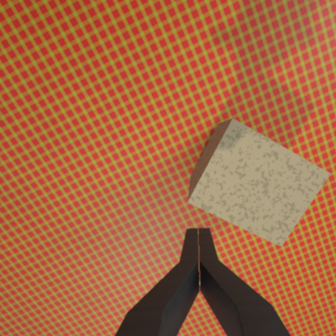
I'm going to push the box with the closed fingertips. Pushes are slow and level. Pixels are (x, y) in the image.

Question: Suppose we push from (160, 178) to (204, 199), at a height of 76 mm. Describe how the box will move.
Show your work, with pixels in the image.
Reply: In the image, it goes mostly right.
The center of mass is at (245, 175). Projected to the push's height, it's at (254, 183).
The push's line passes below the center of mass.
Pushing right, below the center of mass, turns it counterclockwise.
Answer: It slides, and turns counterclockwise by about 15° (seen from above).
